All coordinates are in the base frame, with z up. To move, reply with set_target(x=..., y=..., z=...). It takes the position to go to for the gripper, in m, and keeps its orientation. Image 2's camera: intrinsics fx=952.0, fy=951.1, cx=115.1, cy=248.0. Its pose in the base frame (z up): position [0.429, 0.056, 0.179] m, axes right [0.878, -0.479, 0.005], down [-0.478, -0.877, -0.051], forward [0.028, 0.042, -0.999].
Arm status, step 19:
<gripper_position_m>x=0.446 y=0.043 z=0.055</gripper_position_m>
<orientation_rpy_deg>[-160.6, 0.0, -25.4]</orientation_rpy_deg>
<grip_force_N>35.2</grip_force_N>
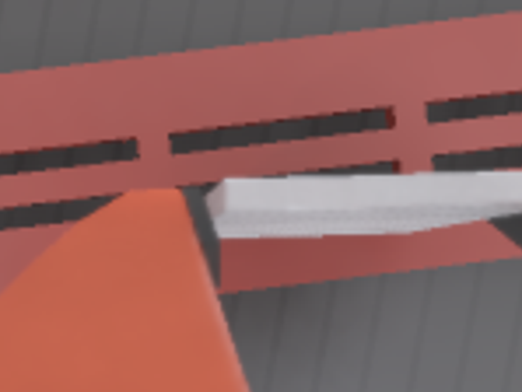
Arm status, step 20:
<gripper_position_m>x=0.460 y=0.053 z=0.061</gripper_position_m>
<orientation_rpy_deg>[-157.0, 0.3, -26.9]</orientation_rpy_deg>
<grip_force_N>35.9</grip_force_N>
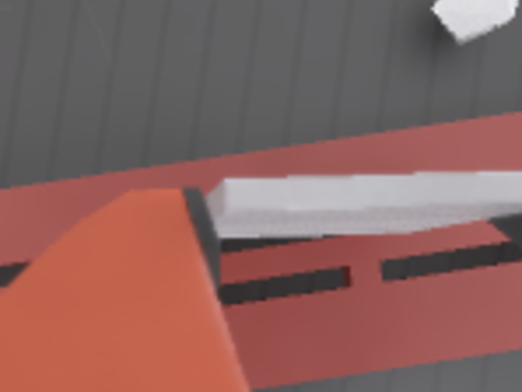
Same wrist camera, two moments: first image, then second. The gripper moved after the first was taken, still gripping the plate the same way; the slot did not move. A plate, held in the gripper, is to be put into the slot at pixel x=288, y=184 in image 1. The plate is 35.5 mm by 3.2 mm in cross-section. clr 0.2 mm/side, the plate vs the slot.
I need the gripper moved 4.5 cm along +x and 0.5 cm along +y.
set_target(x=0.505, y=0.058, z=0.061)
